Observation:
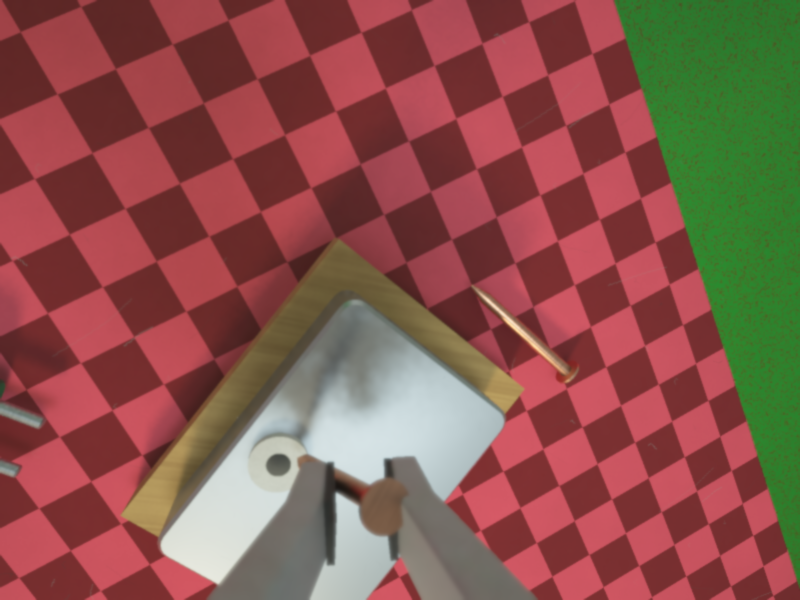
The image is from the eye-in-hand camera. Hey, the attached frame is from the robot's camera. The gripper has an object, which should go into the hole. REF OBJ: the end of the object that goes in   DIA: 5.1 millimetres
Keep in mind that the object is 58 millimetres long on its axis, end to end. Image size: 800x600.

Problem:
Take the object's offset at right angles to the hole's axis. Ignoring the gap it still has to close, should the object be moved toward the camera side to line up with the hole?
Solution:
No

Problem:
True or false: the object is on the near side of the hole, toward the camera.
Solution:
True

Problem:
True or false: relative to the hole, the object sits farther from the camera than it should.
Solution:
False

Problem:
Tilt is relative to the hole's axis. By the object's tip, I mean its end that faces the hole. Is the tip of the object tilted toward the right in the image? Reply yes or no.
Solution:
no

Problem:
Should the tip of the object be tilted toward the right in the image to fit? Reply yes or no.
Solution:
yes

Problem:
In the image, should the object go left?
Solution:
Yes

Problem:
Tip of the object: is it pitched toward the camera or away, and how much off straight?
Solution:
Away, 14.3°

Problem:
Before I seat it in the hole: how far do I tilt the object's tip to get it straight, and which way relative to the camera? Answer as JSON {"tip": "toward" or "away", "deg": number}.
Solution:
{"tip": "toward", "deg": 14.3}
